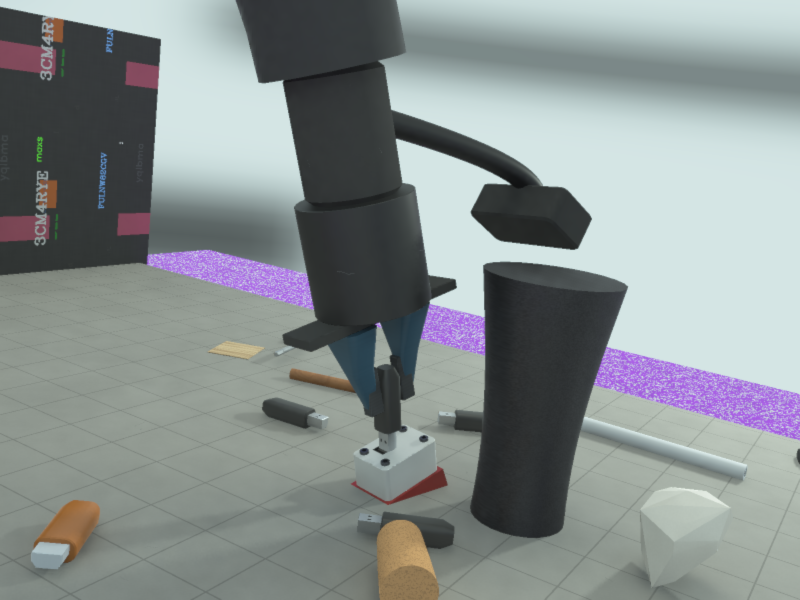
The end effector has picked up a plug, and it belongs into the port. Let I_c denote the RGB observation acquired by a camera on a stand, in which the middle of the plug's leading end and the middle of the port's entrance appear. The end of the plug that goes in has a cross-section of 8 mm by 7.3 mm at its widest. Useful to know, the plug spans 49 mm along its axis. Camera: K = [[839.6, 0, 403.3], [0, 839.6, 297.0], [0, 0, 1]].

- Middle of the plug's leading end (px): (388, 448)
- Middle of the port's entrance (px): (382, 449)
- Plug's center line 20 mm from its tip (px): (387, 415)
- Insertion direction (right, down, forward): [0.07, 0.92, 0.38]
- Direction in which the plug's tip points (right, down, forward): [0.03, 0.96, 0.27]
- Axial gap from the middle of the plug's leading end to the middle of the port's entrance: 3.5 mm
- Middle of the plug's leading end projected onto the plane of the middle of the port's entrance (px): (389, 453)
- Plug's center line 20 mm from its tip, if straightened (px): (385, 417)
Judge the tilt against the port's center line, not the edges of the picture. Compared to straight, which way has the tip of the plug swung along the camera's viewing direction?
Toward the camera
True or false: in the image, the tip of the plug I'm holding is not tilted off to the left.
False
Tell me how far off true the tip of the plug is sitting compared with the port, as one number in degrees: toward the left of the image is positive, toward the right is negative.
3°
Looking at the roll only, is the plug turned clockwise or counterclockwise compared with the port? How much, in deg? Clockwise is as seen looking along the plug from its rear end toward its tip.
Unclear from this view: somewhere between 27° clockwise and 4° counterclockwise. I'd look again from closer, or from another side.
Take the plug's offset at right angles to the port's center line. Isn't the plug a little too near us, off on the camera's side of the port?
Yes
